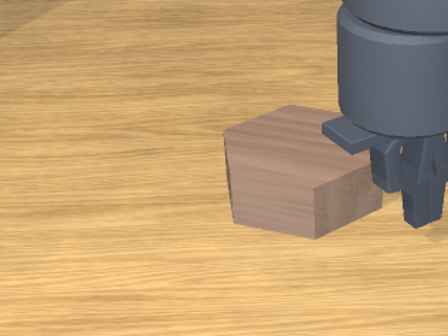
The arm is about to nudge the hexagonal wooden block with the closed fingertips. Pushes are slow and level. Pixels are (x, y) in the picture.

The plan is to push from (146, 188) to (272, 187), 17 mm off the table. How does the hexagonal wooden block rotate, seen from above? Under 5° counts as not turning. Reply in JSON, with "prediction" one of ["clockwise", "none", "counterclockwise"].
{"prediction": "counterclockwise"}
